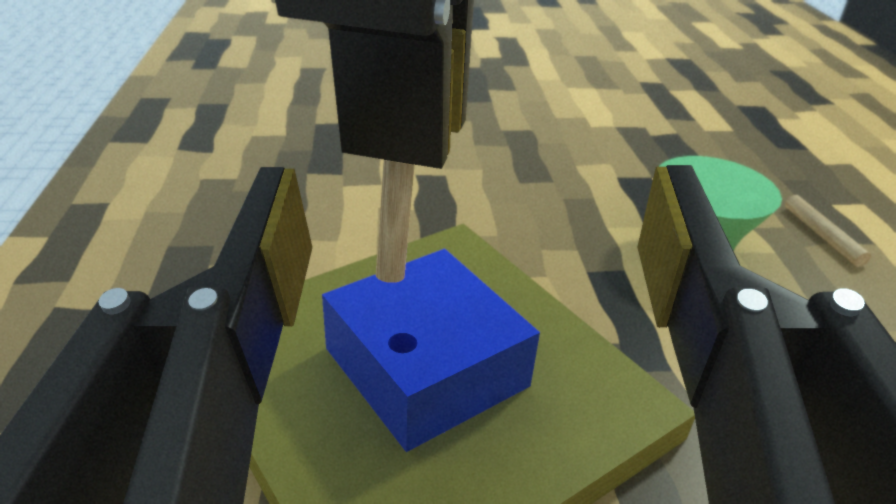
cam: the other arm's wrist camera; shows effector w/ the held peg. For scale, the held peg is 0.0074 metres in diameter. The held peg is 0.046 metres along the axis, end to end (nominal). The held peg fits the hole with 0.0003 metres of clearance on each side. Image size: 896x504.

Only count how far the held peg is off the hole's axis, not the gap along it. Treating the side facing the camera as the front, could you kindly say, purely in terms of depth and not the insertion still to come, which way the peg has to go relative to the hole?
Toward the front

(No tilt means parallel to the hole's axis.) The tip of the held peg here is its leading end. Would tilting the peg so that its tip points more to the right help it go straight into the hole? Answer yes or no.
yes

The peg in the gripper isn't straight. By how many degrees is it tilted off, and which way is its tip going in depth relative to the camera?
10°, tip toward the camera

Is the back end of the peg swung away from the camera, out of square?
Yes

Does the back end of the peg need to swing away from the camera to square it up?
No

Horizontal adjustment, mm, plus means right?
3.4 mm

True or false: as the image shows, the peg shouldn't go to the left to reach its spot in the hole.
True
